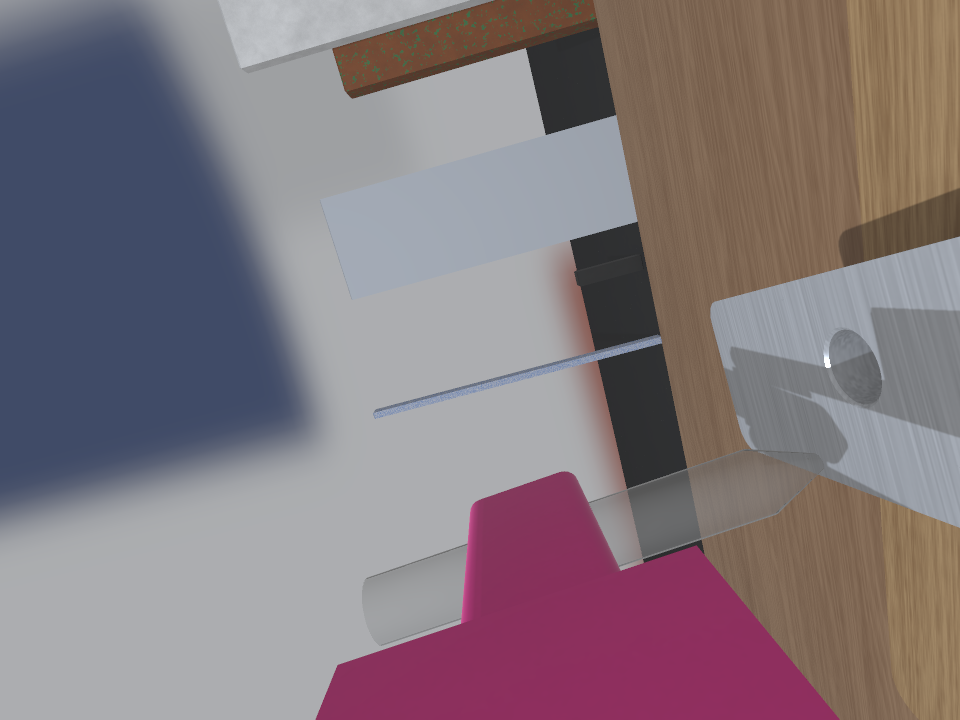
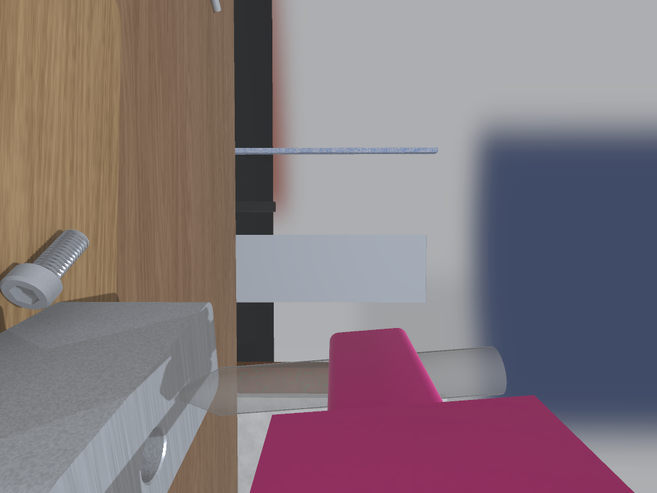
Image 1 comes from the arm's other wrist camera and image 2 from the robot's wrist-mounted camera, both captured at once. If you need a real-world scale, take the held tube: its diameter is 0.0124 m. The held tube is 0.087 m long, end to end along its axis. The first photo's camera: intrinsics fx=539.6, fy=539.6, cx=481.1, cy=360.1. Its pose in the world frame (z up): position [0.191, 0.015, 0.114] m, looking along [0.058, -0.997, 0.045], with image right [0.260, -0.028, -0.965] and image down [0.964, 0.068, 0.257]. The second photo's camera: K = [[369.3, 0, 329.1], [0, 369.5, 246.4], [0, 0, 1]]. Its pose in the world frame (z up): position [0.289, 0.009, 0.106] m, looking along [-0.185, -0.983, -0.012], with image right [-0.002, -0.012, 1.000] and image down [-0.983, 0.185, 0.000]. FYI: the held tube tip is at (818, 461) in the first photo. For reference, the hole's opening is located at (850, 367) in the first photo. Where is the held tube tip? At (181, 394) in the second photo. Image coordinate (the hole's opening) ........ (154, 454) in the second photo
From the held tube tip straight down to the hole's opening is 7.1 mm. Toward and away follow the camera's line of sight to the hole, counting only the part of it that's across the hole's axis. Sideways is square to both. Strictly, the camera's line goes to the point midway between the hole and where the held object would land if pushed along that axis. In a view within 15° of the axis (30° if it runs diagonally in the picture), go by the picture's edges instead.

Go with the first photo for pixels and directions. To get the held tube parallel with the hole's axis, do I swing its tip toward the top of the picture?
No
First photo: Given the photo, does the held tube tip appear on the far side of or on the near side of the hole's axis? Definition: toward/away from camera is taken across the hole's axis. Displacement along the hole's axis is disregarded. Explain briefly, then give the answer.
The first photo: tip at (818, 461), hole at (850, 367)
The second photo: tip at (181, 394), hole at (154, 454)
Let g be the gap along the axis, d the offset away from the first photo's camera, and s the offset downward in the first photo
s ≈ 14.2 mm
In the first photo it looks 9.8 mm out along the axis: 0.86 g + 0.5 d - 0.04 s = 9.8
In the second photo it looks -14.5 mm across the axis (down is positive): -0.85 d - 0.53 s = -14.5
Solving: g = 7.3 mm, d = 8.2 mm
=> Far side
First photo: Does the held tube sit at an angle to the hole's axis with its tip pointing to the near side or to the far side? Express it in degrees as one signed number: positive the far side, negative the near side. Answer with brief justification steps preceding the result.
If it were straight, the held tube would be seen about 65° from end-on
It's seen about 67° from end-on
Its rear end leans 67 - 65 = 2° to the far side, so its tip points to the near side
=> -2
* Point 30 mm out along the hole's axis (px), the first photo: (680, 411)
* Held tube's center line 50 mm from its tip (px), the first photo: (557, 549)
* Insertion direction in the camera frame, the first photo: [0.97, -0.26, -0.04]
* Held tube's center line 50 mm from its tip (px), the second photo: (361, 380)
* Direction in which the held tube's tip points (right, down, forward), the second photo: [-1.00, 0.08, 0.02]
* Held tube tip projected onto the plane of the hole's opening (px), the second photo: (155, 393)
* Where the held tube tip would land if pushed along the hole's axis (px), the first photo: (857, 451)
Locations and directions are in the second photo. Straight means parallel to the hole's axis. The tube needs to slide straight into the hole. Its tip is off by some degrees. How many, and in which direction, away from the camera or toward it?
3 degrees, away from the camera.
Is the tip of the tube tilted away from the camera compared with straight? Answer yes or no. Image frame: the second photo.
yes
